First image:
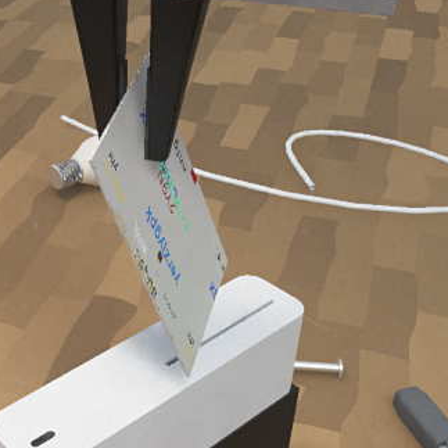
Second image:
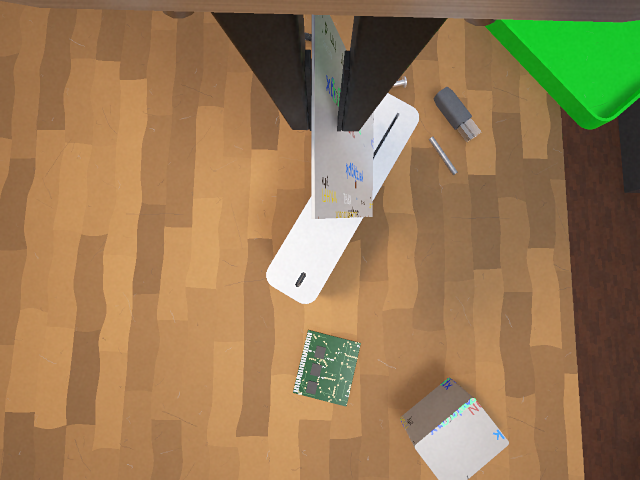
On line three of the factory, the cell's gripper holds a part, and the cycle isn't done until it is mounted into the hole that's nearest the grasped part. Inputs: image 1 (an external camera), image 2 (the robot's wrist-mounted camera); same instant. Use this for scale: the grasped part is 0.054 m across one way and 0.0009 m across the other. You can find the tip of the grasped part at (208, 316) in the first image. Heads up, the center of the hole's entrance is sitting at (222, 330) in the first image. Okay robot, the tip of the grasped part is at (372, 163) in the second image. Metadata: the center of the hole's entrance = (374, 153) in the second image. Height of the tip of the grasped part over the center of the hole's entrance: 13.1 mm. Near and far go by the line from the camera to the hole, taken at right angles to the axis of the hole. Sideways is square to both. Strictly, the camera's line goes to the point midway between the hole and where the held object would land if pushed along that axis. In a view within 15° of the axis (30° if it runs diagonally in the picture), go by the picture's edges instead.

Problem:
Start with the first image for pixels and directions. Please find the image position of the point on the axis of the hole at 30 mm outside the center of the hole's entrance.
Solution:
(230, 260)
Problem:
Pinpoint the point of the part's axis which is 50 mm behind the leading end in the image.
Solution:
(161, 201)
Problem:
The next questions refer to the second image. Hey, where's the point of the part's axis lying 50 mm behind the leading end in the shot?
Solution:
(348, 140)
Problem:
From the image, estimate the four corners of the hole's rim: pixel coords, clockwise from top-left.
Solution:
(396, 113), (399, 114), (351, 195), (349, 193)
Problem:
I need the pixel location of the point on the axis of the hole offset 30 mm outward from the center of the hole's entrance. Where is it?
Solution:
(386, 128)
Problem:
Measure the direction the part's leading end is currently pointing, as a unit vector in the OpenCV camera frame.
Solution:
[0.33, -0.08, 0.94]
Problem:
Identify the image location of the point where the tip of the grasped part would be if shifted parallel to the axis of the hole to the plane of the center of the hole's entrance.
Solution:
(368, 171)
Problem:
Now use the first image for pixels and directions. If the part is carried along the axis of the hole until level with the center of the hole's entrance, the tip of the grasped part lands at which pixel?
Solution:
(206, 345)
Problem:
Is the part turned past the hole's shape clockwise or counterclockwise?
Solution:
counterclockwise
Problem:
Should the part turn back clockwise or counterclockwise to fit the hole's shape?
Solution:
clockwise
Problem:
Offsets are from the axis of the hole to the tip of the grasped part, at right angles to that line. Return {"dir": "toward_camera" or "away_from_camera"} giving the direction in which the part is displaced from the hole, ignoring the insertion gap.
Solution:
{"dir": "toward_camera"}
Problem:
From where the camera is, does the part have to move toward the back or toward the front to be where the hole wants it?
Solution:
back
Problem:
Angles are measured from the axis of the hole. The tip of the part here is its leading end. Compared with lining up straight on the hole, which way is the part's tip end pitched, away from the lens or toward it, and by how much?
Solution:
Away from the lens, 7.0°
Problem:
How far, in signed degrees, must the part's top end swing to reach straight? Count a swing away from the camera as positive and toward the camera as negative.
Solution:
+7.0°
